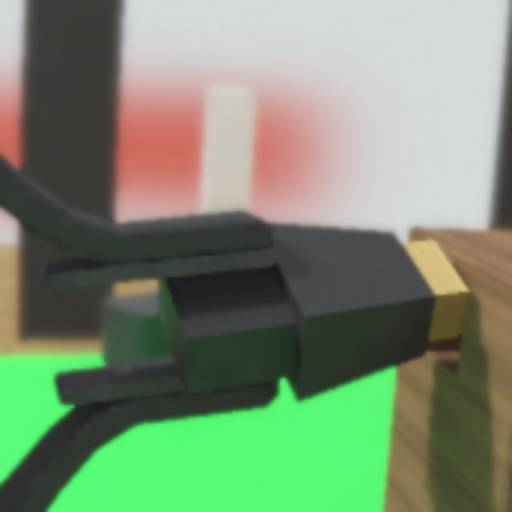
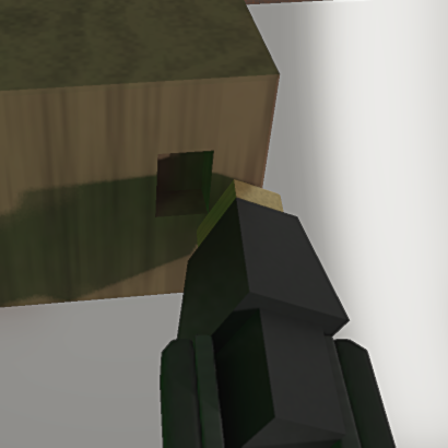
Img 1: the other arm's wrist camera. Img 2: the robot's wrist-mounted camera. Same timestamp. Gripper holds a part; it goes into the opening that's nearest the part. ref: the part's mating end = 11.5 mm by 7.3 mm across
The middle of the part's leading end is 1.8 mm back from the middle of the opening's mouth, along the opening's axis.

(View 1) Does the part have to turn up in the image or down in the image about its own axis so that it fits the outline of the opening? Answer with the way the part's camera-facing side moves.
up
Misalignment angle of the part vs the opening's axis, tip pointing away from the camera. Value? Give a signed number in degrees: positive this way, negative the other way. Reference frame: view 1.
1.4
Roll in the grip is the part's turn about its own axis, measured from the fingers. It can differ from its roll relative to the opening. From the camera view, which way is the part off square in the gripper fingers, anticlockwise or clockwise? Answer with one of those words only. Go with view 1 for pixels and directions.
clockwise
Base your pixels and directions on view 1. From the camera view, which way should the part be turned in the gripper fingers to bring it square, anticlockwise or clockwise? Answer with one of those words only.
anticlockwise
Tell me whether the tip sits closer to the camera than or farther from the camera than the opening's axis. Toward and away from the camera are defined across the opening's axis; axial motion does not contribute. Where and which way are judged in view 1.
closer
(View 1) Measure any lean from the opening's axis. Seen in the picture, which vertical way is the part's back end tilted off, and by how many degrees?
Down, 7.5°
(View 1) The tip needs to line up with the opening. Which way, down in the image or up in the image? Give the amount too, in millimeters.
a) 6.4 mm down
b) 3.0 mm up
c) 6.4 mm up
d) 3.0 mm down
a
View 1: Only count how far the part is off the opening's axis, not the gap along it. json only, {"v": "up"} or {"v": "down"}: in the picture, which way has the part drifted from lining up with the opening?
{"v": "up"}
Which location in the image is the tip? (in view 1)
(447, 287)
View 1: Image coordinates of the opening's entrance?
(443, 336)
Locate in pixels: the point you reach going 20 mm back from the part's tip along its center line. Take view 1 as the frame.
(299, 306)
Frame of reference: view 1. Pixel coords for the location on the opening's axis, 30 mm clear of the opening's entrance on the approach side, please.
(222, 336)
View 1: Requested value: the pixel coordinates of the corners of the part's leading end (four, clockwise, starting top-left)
(435, 241), (469, 290), (460, 334), (428, 284)
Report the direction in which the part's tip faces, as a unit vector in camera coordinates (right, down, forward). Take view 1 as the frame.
[0.95, -0.16, 0.28]
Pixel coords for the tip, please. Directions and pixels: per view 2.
(237, 210)
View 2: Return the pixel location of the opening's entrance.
(183, 184)
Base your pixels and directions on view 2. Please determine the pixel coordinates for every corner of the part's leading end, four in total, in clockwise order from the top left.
(233, 179), (277, 193), (239, 239), (198, 227)
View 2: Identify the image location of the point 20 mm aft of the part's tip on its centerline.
(253, 330)
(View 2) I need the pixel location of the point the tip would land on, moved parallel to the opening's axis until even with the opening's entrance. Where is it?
(234, 202)
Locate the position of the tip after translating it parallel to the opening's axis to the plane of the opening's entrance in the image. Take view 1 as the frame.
(460, 287)
